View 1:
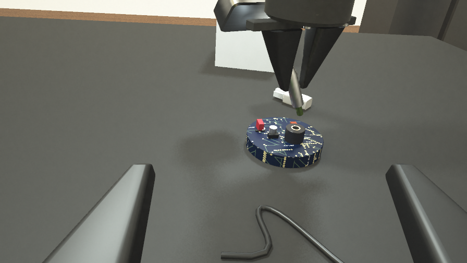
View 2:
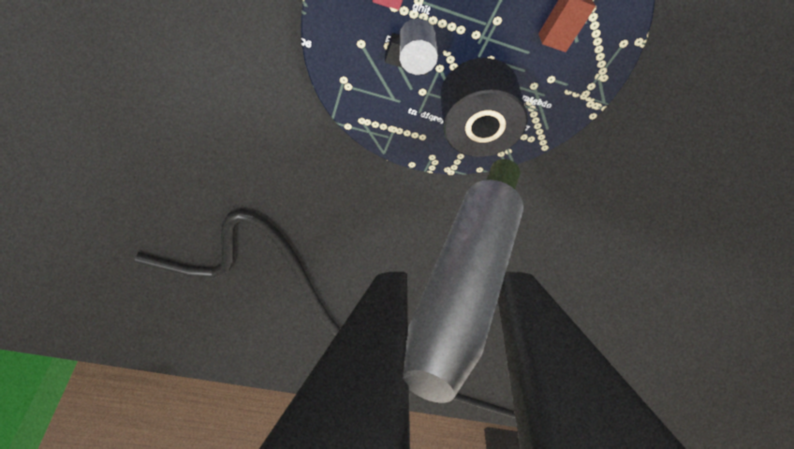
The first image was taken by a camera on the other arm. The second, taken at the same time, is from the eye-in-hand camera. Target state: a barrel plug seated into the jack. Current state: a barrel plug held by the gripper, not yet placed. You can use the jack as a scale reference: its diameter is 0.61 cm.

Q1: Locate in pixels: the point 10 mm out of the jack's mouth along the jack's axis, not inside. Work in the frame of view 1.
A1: x=297, y=117
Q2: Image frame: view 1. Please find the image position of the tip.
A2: x=300, y=114
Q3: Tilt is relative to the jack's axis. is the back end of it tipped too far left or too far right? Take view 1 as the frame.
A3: left
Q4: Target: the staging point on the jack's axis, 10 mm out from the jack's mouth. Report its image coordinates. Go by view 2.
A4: x=491, y=159
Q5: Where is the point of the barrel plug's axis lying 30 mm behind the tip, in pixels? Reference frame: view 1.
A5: x=293, y=85
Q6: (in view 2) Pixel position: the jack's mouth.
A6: x=485, y=126
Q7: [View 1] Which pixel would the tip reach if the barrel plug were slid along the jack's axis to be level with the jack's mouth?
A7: x=297, y=127
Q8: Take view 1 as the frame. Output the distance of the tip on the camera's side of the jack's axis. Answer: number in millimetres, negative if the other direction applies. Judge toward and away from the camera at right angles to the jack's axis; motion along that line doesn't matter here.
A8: -2
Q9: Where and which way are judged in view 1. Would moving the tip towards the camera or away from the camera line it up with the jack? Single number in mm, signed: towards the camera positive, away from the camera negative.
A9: 2
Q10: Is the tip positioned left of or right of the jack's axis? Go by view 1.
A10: Right
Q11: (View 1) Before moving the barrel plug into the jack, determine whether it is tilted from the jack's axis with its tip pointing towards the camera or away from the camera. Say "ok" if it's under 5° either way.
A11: Away
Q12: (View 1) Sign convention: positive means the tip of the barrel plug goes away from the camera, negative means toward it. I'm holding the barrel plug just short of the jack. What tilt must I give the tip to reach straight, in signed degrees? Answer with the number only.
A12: -10
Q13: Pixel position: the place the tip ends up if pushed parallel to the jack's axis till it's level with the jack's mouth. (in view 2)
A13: x=497, y=126
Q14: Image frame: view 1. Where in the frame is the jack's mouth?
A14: x=295, y=127
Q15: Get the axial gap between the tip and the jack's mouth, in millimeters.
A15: 13 mm
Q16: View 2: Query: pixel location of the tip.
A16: x=506, y=168
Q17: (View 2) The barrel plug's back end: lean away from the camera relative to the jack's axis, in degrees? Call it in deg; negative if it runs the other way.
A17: -13
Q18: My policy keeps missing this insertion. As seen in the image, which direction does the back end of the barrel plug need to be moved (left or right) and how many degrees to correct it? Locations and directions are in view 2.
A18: Right, 18 degrees
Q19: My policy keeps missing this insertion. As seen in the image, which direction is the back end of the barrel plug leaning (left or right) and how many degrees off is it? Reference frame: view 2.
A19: Left, 18 degrees
